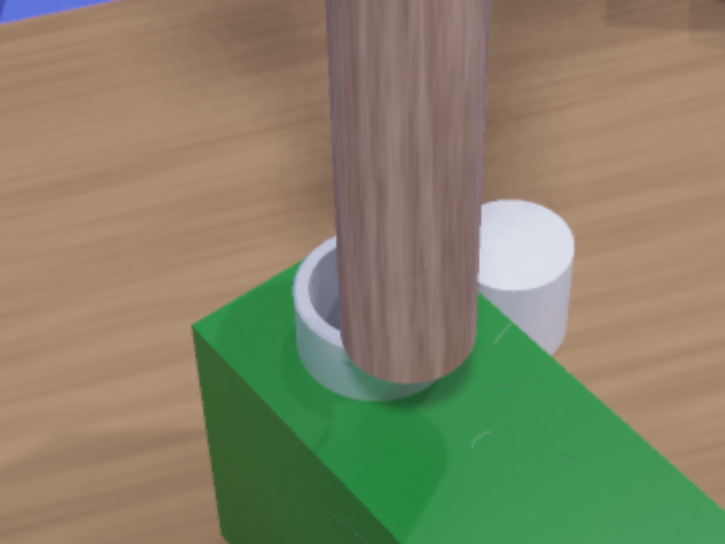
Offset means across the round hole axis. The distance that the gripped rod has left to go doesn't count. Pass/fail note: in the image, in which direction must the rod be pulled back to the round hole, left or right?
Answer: Left
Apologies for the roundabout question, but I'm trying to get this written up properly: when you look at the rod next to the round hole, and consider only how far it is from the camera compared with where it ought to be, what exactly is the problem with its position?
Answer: It's too close to the camera
